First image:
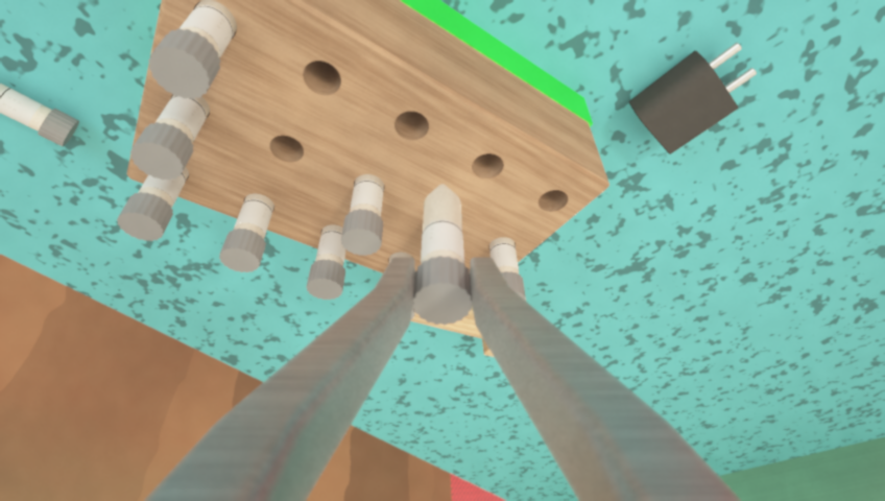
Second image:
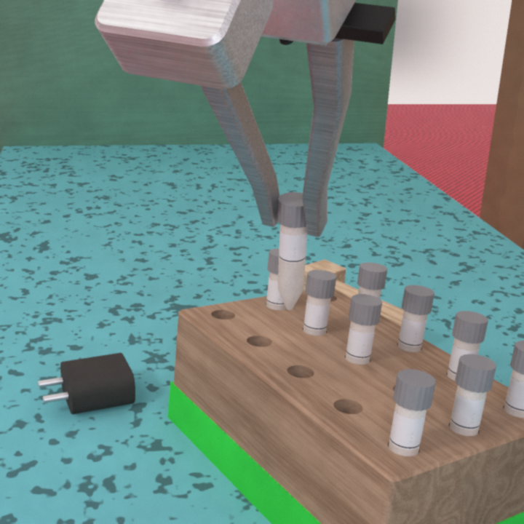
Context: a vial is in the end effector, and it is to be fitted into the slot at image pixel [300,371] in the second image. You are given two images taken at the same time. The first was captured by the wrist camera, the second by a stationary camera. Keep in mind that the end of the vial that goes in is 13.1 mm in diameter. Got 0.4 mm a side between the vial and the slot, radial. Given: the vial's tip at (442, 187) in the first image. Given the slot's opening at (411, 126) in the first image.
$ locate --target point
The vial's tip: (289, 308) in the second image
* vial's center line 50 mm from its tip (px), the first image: (442, 277)
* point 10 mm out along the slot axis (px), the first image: (410, 141)
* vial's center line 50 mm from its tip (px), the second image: (294, 220)
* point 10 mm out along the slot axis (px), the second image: (302, 354)
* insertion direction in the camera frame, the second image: [-0.10, 0.94, 0.34]
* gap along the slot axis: 30 mm
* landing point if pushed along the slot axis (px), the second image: (283, 360)
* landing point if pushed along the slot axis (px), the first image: (442, 139)

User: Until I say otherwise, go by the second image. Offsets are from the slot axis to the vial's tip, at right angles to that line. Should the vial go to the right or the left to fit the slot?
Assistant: It should go to the right.

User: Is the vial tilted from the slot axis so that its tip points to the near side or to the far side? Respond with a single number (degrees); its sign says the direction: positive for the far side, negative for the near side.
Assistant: 10

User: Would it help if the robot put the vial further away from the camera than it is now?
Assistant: No

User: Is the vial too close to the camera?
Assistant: No.

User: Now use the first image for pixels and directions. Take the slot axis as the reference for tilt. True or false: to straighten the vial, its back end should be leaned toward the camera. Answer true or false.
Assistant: false

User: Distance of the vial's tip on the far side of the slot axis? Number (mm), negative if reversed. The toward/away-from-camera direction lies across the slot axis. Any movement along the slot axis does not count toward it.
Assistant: 6
